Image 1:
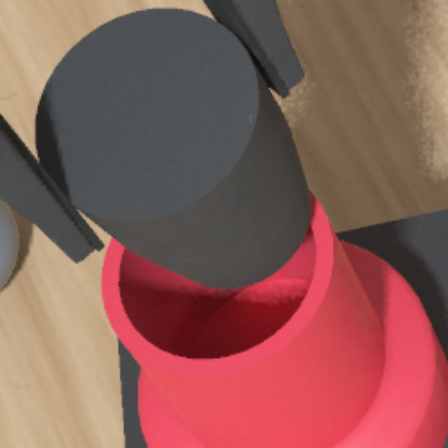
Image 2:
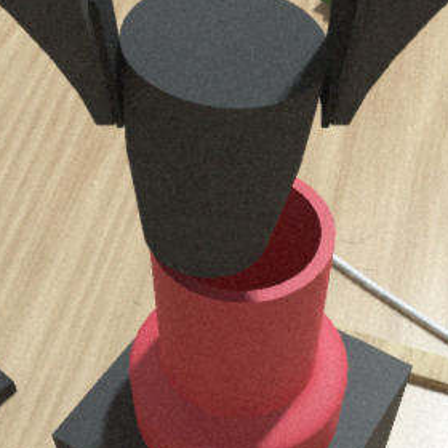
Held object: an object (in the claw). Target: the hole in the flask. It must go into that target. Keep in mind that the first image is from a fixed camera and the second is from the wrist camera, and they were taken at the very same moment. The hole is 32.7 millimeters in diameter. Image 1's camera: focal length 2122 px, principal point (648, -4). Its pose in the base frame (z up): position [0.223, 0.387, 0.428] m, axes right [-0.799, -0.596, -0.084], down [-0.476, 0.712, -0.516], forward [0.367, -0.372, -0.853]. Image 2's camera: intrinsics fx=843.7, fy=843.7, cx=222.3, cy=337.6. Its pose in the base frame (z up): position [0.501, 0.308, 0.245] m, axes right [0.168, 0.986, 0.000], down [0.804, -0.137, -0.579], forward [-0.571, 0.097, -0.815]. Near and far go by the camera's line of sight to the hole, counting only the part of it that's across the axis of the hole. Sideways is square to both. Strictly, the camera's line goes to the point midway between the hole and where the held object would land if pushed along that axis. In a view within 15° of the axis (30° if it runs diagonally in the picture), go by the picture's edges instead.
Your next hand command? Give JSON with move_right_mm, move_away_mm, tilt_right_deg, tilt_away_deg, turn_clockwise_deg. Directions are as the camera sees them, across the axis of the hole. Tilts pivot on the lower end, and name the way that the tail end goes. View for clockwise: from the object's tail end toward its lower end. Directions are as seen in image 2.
{"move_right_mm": 7.3, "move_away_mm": 3.1, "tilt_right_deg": -5, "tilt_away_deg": -2, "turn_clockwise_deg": 0}
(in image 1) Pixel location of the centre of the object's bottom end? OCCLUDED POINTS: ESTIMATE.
(236, 215)
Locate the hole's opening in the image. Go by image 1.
(217, 264)
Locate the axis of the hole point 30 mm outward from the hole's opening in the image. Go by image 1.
(166, 183)
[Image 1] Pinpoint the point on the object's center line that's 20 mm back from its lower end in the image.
(197, 170)
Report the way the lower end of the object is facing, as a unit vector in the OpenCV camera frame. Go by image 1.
[0.13, 0.44, 0.89]
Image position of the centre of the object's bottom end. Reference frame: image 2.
(205, 229)
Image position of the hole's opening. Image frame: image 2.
(241, 228)
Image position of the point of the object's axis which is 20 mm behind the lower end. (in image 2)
(213, 152)
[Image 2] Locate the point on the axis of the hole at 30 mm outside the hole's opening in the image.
(245, 111)
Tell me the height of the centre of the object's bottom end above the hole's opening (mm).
3.0
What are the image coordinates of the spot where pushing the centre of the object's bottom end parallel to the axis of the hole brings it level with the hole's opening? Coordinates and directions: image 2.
(206, 240)
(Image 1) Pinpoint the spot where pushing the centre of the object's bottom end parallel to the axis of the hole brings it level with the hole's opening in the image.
(240, 223)
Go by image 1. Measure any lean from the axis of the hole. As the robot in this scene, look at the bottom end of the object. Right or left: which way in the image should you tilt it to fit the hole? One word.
left
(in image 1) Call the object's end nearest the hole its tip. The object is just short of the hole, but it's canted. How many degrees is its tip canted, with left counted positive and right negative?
-5°
